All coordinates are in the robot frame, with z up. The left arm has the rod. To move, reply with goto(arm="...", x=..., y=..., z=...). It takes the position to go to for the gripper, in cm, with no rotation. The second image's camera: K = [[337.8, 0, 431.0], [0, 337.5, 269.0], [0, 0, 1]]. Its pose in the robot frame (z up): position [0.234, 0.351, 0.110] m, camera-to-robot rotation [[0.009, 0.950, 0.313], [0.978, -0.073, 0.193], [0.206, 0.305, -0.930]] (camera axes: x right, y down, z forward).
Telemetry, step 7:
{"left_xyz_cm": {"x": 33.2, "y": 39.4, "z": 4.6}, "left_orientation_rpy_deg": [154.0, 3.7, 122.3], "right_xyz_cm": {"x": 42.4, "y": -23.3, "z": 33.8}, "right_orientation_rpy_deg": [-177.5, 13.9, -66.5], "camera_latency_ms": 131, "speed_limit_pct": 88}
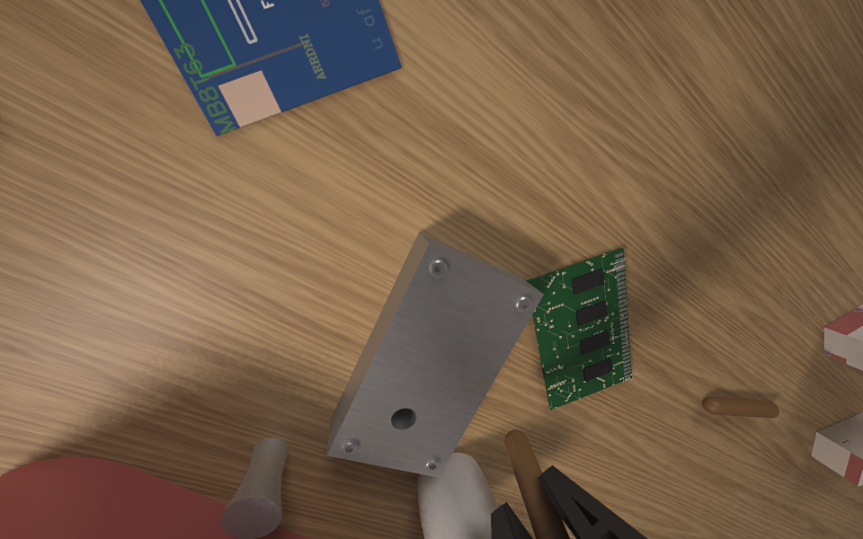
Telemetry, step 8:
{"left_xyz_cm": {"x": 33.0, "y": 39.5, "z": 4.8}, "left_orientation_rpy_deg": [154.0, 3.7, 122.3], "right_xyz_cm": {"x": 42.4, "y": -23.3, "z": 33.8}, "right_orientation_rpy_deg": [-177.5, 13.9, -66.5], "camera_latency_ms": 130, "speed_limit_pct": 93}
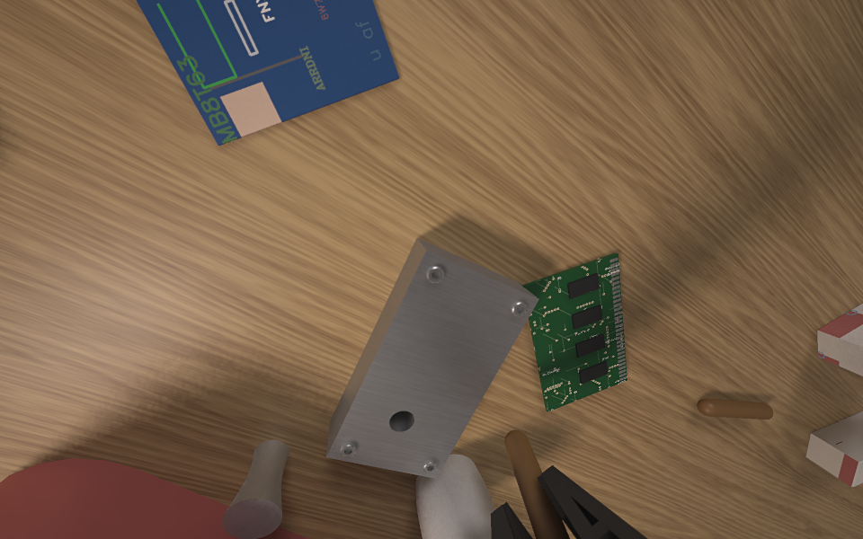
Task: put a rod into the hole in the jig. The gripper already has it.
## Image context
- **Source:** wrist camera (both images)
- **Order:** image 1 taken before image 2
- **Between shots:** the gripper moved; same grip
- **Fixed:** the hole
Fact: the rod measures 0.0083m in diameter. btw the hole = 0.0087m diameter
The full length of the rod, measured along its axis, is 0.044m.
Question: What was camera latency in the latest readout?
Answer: 130 ms
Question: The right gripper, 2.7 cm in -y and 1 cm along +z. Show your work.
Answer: Now at {"x": 42.4, "y": -23.3, "z": 33.8}
Move by {"x": 0.0, "y": -2.7, "z": 1.0}
x: 42.4 + 0.0 = 42.4
y: -23.3 - 2.7 = -26.0
z: 33.8 + 1.0 = 34.8
Answer: goto(arm="right", x=42.4, y=-26.0, z=34.8)
